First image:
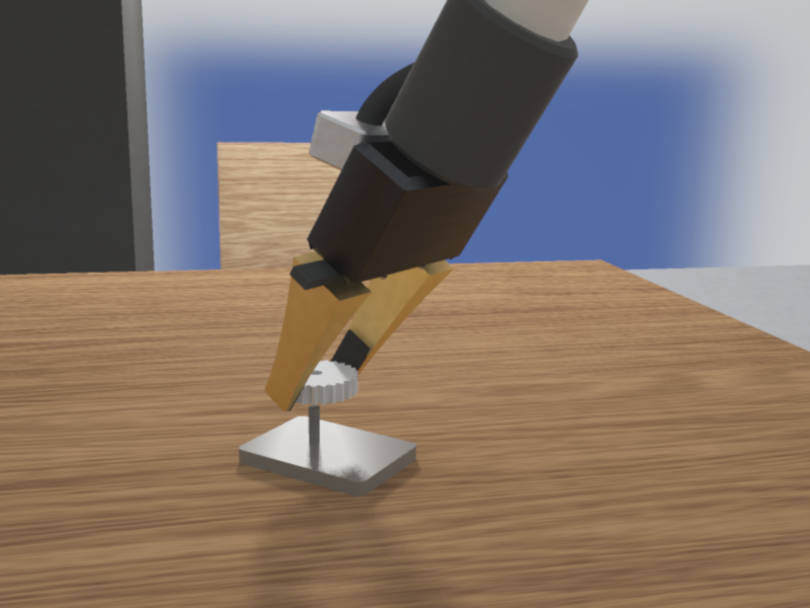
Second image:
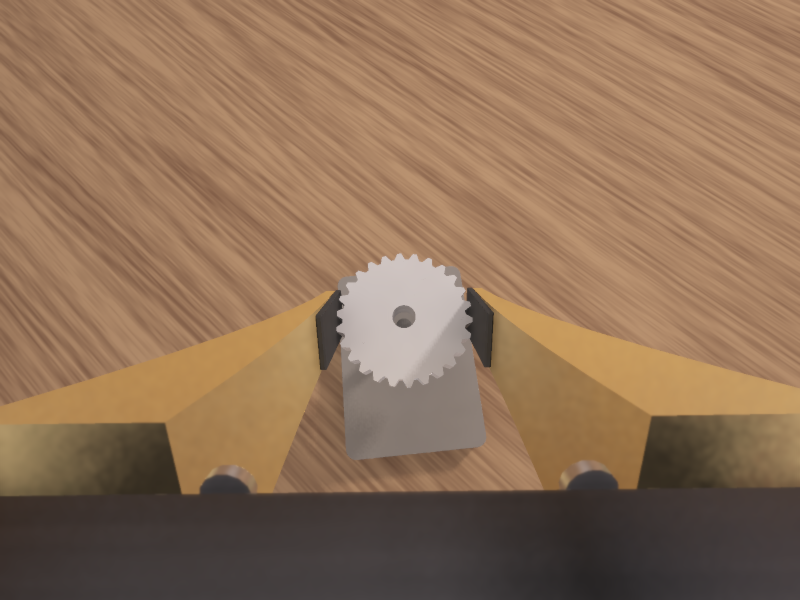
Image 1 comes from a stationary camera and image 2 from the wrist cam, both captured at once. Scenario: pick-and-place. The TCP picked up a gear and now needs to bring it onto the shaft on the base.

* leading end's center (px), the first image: [315, 390]
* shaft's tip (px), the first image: [314, 407]
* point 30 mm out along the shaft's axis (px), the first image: [313, 357]
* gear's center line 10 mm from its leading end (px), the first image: [315, 373]
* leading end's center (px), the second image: [404, 322]
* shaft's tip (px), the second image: [403, 326]
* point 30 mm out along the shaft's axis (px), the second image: [403, 307]
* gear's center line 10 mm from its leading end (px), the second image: [403, 316]
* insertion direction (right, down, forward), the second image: [0.02, 0.28, 0.96]
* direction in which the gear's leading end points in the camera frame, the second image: [0.02, 0.28, 0.96]
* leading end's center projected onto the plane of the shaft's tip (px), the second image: [404, 328]
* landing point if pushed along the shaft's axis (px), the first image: [315, 407]
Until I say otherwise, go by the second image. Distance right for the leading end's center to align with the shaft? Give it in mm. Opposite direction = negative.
-0.1
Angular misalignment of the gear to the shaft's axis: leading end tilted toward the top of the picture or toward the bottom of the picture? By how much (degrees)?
0°
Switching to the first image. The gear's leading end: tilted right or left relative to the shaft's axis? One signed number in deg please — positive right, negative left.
0
